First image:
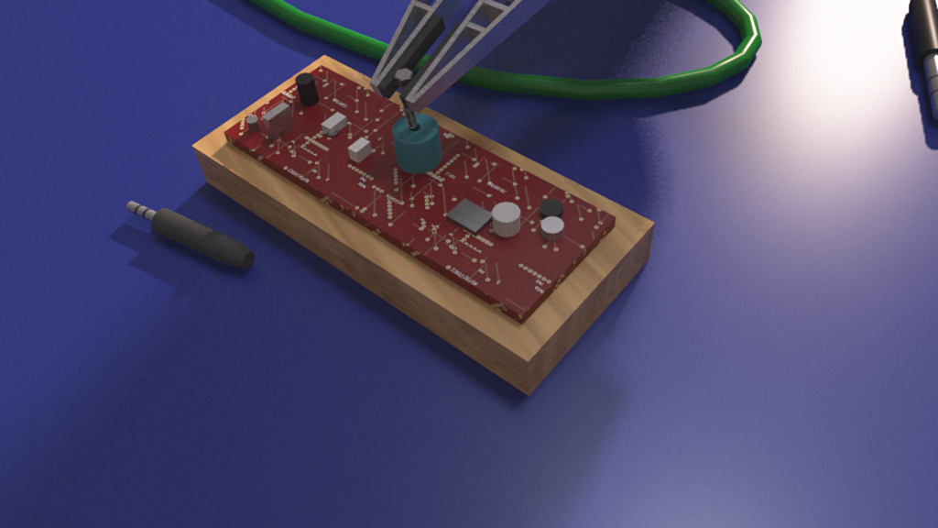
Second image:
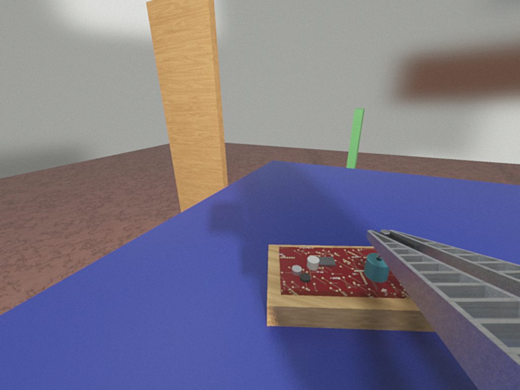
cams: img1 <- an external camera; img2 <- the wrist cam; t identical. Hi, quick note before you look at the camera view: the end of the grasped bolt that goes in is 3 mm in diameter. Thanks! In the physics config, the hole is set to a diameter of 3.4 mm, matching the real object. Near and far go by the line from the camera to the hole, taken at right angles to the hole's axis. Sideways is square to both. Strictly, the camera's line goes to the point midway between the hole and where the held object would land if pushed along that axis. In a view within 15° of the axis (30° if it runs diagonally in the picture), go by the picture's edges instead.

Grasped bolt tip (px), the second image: (379, 256)
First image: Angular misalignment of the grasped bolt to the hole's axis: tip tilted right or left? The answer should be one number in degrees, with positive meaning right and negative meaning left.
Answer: 1
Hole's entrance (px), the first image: (415, 127)
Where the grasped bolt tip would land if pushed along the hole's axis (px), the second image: (378, 258)
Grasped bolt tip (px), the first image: (412, 125)
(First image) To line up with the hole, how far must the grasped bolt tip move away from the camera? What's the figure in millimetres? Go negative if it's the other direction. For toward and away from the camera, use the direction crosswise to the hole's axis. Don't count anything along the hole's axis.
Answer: 0
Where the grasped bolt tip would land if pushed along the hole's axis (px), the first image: (412, 128)
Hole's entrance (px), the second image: (379, 259)
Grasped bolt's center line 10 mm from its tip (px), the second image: (382, 243)
